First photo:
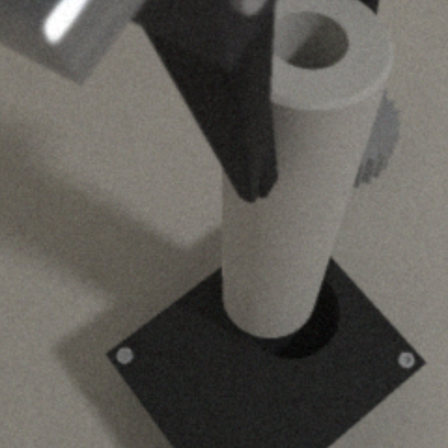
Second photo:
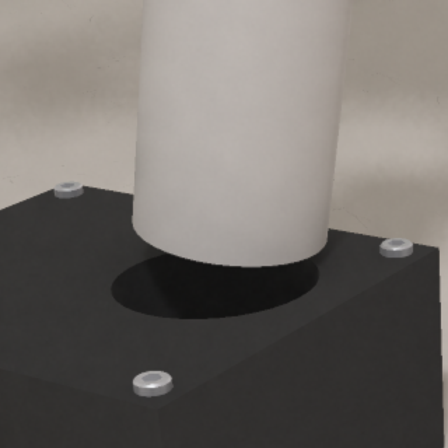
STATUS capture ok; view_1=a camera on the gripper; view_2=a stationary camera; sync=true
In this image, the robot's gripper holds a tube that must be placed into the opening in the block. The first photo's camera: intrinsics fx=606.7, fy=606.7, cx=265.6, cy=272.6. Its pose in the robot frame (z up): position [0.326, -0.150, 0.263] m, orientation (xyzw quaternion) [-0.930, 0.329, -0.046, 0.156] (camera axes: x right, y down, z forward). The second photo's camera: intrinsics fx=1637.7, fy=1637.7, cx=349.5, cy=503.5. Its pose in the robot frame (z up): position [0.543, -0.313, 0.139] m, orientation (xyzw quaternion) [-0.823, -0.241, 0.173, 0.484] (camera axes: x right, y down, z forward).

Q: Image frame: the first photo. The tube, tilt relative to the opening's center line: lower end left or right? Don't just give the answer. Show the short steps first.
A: Lower end at (268, 294)
50 mm back along its center line: (279, 224)
If it were straight, that would be at (266, 246)
The difference has a component of 12.7 px right
At about 3.36 px/mm, that's 12.7 / 3.36 = 3.8 mm
Its back end leans asin(3.8 / 50) = 4° that way, so its lower end points left
Answer: Left

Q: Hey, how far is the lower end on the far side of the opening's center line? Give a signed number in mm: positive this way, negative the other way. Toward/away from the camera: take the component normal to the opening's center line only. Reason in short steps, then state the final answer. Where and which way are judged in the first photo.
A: The first photo: lower end at (268, 294), opening at (291, 311)
The second photo: lower end at (230, 228), opening at (215, 280)
Let g be the gap along the axis, d the offset away from the first photo's camera, and s the offset to the right in the first photo
s ≈ -8.8 mm
In the first photo it looks 5.7 mm out along the axis: 0.26 g + 0.96 d + 0.07 s = 5.7
In the second photo it looks 8.8 mm out along the axis: 0.94 g + 0.05 d - 0.34 s = 8.8
Solving: g = 5.9 mm, d = 5.0 mm
Answer: 5.0

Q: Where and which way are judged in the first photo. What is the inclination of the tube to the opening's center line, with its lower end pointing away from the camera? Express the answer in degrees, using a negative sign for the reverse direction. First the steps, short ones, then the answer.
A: If it were straight, the tube would be seen about 17° from end-on
It's seen about 25° from end-on
Its back end leans 25 - 17 = 8° farther from the camera, so its lower end points closer to the camera
Answer: -8
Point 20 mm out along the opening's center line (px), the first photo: (293, 297)
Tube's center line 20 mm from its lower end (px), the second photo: (239, 118)
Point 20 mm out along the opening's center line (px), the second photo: (204, 167)
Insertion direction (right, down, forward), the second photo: [0.05, 0.88, 0.47]
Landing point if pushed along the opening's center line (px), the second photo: (233, 260)
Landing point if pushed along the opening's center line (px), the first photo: (269, 298)

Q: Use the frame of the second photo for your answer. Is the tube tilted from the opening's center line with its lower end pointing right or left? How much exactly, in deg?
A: 9° left
